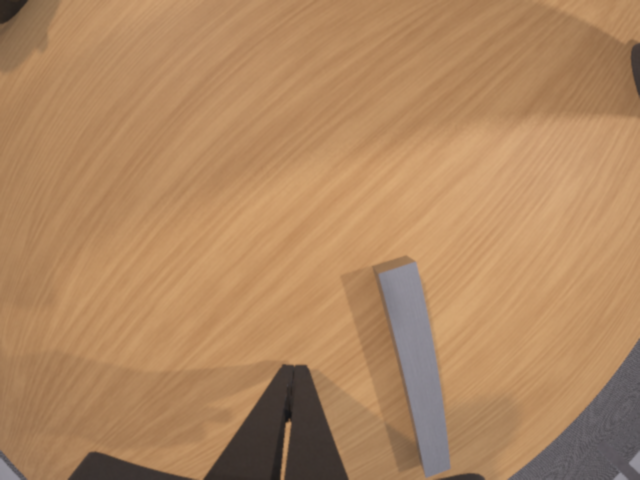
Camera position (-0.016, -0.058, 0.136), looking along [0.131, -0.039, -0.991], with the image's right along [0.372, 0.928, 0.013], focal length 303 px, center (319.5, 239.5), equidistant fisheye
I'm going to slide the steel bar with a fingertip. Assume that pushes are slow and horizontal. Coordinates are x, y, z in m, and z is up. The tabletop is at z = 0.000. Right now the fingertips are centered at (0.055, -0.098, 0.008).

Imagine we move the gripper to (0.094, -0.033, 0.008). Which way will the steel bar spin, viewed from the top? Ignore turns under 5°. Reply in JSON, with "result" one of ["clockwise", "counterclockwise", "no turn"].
{"result": "clockwise"}

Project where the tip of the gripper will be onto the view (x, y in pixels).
(438, 380)

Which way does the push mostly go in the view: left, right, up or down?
right

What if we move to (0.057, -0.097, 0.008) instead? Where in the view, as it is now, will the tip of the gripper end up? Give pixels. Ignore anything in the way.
(298, 372)

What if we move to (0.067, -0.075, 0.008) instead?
(345, 373)
